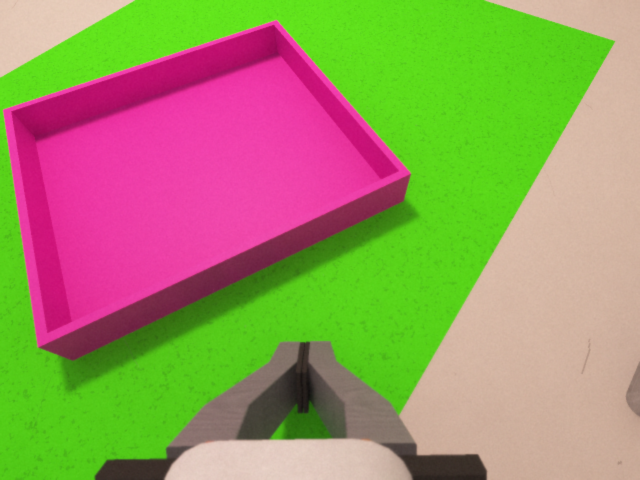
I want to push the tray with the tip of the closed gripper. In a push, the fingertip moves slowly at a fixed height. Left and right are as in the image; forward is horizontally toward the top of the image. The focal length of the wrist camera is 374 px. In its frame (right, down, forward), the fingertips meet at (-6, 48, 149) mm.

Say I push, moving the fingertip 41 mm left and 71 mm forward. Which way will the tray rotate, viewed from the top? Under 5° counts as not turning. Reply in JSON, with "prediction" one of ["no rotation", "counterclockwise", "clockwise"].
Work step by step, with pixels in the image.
The push goes from (305, 359) to (226, 214).
In the image, it goes mostly up.
The center of mass is at (199, 160).
The push's line passes through the center of mass.
Pushing up, through the center of mass, slides it with almost no turn.
Answer: {"prediction": "no rotation"}

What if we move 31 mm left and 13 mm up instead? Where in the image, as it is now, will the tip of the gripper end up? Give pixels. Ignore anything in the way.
(221, 352)
